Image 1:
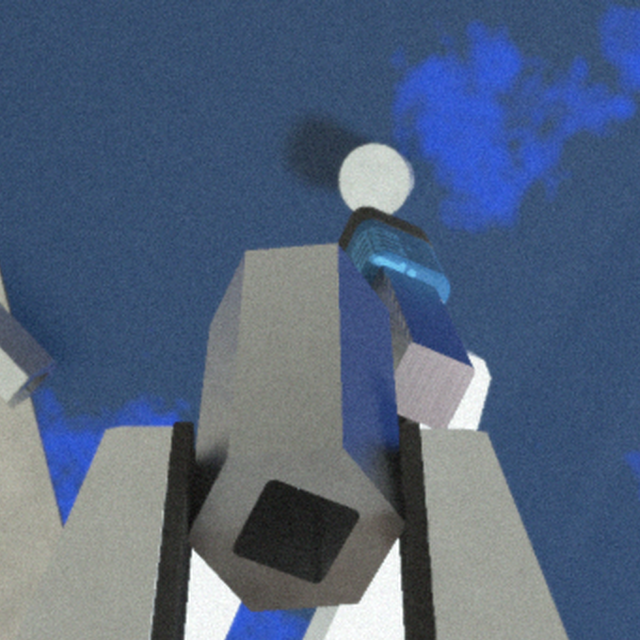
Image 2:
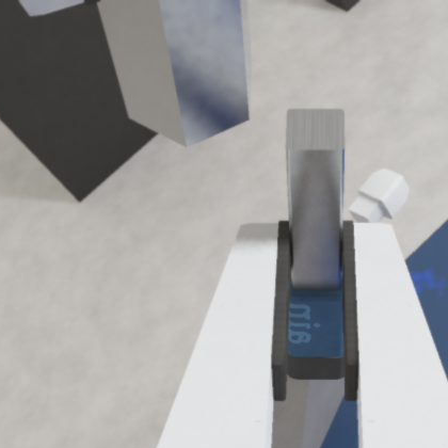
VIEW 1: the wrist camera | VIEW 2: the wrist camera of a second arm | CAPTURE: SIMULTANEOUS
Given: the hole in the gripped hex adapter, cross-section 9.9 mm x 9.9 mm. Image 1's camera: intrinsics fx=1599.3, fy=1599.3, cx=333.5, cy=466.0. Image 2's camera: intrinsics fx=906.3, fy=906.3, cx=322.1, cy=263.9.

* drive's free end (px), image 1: (428, 387)
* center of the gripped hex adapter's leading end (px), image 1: (299, 316)
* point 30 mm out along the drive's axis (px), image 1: (461, 477)
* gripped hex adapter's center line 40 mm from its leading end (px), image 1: (295, 503)
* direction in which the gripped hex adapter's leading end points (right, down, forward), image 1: [-0.01, -0.55, 0.84]
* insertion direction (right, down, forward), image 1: [-0.07, -0.38, 0.92]
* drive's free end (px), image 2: (315, 128)
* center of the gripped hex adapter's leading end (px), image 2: (191, 92)
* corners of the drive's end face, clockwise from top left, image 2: (286, 108), (344, 108), (345, 149), (285, 149)
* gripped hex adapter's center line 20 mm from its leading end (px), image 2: (177, 4)
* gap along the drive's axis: 4.9 mm
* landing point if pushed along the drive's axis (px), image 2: (195, 114)
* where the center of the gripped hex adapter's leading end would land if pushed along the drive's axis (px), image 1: (297, 305)

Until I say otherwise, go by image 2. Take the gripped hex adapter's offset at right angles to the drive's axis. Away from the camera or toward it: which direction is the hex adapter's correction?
Toward the camera.

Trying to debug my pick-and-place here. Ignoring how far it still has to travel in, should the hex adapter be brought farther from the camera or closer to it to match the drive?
Closer

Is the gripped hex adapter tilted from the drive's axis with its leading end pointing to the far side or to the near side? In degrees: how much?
far side, 11.7°

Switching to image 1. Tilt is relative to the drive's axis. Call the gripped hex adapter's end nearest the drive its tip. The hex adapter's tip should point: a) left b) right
a

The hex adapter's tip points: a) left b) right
b
